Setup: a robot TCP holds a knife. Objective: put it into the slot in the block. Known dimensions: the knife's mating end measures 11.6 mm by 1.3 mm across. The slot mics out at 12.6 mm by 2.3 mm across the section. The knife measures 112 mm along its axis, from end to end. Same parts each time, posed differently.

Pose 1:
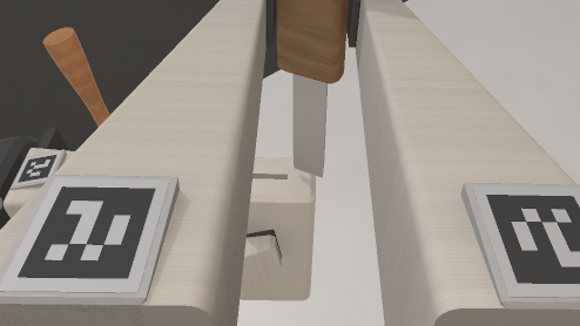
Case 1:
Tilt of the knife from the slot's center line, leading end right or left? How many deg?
Right, 1 deg
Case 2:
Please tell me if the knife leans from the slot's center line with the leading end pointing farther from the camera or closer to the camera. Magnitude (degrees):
0 deg
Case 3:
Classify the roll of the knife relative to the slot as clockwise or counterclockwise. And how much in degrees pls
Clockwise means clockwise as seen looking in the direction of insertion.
Clockwise, 23 deg
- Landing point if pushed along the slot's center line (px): (308, 176)

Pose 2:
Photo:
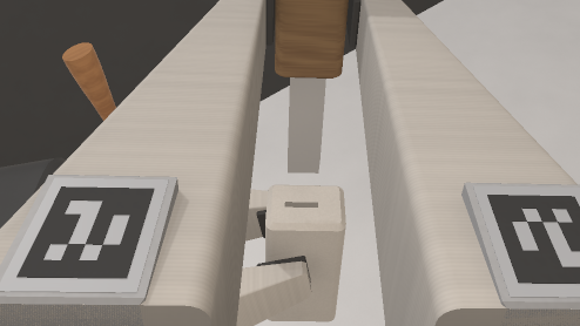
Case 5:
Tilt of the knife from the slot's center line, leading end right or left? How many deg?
0 deg
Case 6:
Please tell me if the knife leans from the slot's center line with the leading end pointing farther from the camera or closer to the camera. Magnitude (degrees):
0 deg
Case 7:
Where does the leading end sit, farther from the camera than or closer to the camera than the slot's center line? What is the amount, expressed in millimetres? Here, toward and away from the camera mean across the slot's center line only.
0.0 mm
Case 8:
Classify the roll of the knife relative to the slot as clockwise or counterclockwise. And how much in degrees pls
0 deg
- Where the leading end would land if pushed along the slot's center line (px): (301, 204)

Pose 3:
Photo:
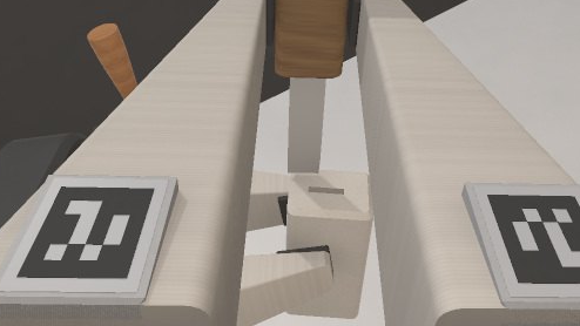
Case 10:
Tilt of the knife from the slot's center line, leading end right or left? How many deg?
0 deg
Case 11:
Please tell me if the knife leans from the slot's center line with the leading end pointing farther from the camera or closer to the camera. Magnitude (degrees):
0 deg
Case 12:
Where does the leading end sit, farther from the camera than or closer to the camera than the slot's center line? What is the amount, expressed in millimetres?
Farther, 6.4 mm
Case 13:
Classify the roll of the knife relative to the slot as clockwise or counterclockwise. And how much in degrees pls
Counterclockwise, 3 deg
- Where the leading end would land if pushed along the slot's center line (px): (303, 174)

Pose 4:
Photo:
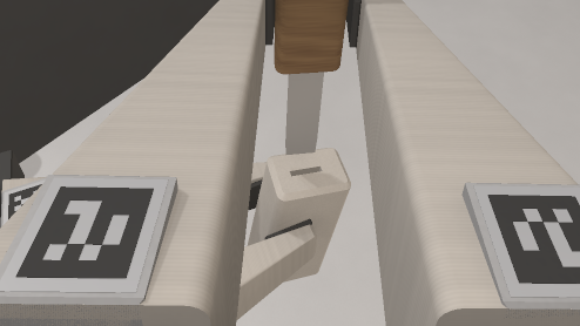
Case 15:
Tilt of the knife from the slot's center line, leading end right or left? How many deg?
Right, 7 deg
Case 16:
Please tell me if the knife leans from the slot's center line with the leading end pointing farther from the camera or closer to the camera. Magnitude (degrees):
Farther, 6 deg
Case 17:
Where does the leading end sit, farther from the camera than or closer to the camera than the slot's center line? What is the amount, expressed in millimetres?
Farther, 1.8 mm
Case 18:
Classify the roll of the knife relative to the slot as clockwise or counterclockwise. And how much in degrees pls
Clockwise, 10 deg
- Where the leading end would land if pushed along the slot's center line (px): (297, 164)

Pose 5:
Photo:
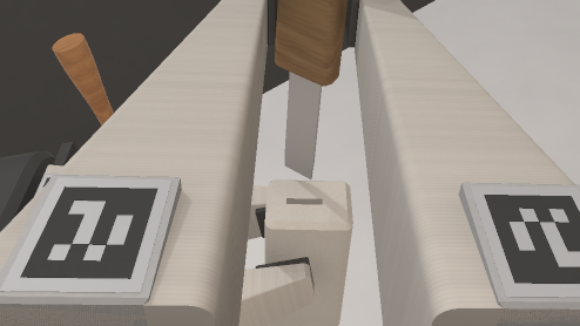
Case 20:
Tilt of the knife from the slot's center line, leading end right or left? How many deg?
Left, 1 deg
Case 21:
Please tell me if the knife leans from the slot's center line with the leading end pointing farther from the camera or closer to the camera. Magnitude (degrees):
0 deg
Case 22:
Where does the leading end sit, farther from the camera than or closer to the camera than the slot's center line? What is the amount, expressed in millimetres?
Farther, 10.3 mm
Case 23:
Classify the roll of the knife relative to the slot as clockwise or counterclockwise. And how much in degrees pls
Clockwise, 32 deg
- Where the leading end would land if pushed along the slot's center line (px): (298, 177)
